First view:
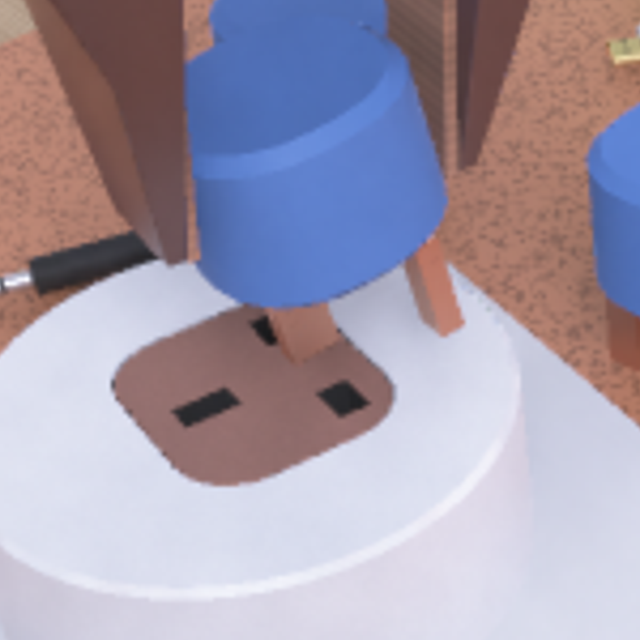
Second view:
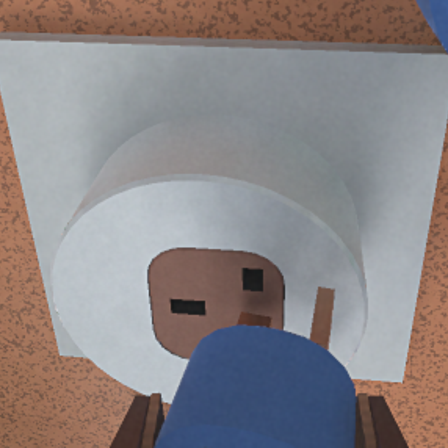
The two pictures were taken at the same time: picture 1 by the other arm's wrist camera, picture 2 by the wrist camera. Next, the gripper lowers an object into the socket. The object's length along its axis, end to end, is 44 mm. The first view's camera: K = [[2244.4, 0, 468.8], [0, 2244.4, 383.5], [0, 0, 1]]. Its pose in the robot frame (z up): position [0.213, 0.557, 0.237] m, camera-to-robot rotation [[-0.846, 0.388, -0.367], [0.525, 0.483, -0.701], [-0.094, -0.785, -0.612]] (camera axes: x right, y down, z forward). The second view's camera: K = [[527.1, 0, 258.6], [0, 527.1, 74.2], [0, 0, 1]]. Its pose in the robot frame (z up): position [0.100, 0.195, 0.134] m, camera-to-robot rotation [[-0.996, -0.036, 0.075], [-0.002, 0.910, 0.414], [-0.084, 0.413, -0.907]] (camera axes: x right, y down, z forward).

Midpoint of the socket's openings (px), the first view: (251, 387)
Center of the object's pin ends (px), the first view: (354, 325)
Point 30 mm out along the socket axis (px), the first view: (218, 219)
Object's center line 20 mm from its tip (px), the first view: (317, 219)
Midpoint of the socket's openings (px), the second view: (216, 309)
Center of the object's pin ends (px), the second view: (285, 324)
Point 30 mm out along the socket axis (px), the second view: (193, 426)
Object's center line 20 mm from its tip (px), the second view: (269, 395)
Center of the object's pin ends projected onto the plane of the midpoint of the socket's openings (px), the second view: (286, 314)
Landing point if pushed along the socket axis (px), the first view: (357, 341)

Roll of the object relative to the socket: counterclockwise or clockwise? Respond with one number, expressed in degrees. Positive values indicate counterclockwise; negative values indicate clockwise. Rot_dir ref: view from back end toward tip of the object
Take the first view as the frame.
0

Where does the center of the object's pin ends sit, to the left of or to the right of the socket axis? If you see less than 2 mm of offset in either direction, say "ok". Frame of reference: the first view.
Right

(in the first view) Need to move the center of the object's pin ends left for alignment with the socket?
Yes

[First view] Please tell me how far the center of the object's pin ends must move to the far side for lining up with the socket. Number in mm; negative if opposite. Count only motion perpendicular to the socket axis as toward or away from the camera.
-6.8

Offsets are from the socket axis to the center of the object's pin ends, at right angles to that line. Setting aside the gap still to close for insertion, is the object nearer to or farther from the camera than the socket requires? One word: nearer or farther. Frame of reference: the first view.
farther

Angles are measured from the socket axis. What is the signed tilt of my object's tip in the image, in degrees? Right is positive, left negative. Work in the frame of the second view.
8°

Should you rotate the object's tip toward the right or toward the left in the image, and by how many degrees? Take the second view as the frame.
Toward the left, 8°
